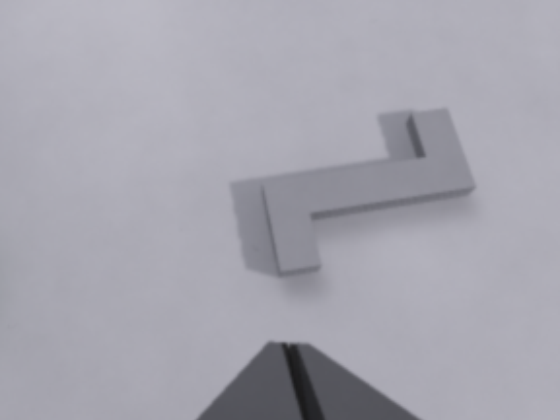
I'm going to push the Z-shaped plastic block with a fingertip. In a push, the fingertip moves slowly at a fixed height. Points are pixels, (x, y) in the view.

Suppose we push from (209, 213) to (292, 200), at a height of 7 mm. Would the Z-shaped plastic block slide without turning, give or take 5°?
Yes
